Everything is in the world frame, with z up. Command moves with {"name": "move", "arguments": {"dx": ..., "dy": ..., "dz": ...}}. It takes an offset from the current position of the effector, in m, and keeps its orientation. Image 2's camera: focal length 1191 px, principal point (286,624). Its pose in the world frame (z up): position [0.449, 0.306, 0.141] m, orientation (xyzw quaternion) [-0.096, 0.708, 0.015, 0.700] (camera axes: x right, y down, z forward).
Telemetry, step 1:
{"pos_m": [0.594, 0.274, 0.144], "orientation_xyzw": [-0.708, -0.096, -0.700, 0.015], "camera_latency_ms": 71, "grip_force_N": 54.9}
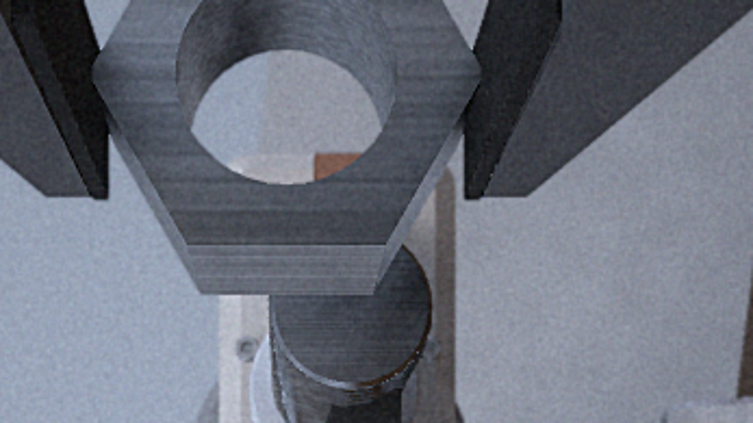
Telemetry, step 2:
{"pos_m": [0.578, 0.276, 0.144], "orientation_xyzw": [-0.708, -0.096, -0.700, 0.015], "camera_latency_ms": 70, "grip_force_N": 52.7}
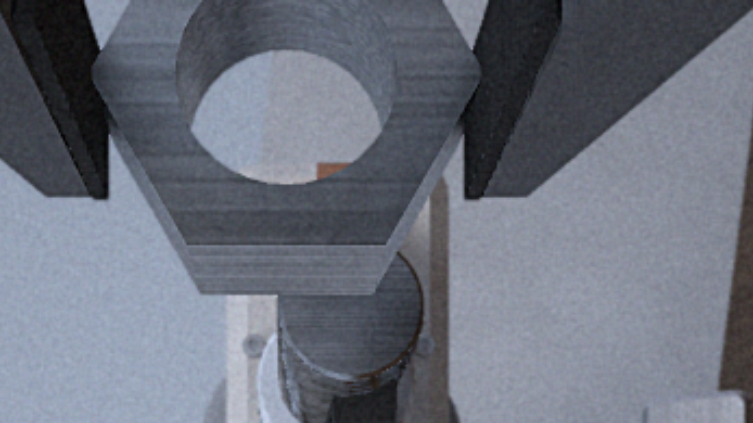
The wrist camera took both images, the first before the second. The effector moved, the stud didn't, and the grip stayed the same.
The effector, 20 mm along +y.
{"name": "move", "arguments": {"dx": 0.000, "dy": 0.020, "dz": 0.000}}

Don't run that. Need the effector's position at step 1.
[0.594, 0.274, 0.144]
